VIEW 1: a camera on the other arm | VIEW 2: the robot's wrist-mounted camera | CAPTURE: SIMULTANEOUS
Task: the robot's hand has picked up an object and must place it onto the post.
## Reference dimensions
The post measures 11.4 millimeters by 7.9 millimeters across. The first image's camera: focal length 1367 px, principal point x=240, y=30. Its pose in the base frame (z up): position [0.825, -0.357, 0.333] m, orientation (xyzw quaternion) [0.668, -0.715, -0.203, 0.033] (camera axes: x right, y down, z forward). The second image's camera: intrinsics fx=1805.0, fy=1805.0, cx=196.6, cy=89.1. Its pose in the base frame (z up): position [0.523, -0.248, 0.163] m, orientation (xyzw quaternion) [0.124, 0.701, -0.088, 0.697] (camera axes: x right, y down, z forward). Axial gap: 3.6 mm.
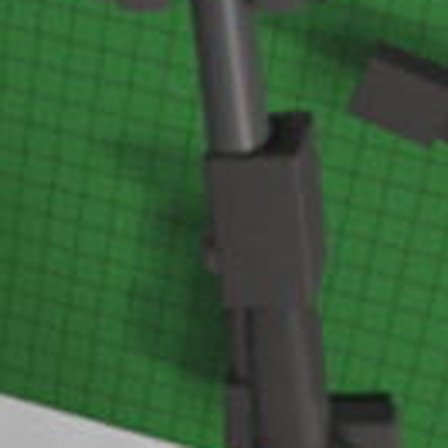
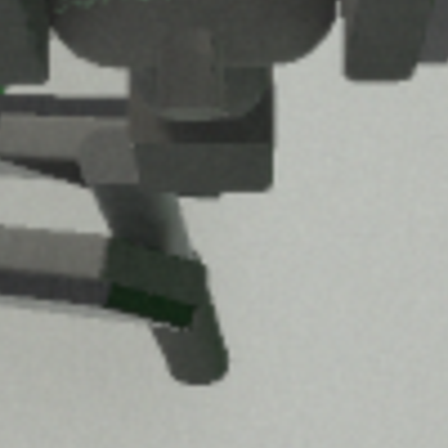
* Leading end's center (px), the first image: x=259, y=133
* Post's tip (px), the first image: x=238, y=137
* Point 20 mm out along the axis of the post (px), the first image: x=253, y=273
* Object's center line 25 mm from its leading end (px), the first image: x=278, y=289
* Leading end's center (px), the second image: x=205, y=142
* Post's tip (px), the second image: x=120, y=155
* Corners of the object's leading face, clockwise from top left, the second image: x=139, y=92, x=270, y=91, x=272, y=192, x=139, y=193
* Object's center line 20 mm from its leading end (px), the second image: x=202, y=95
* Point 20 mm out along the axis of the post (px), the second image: x=103, y=110
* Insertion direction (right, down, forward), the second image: [0.06, 0.31, 0.95]
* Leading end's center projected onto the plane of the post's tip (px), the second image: x=207, y=149
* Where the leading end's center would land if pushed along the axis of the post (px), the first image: x=257, y=109
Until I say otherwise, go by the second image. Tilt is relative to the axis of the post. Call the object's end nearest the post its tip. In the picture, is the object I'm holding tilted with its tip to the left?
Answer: Yes
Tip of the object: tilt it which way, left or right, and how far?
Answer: 2.1° to the right
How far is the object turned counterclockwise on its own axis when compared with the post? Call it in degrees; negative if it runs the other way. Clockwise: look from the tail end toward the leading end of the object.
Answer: 1.2
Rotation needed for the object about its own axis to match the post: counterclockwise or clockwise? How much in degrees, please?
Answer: 1.2 degrees clockwise
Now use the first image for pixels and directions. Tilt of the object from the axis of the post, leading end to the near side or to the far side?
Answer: Near side
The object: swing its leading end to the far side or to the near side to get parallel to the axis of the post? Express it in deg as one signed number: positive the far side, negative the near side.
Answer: 2.2
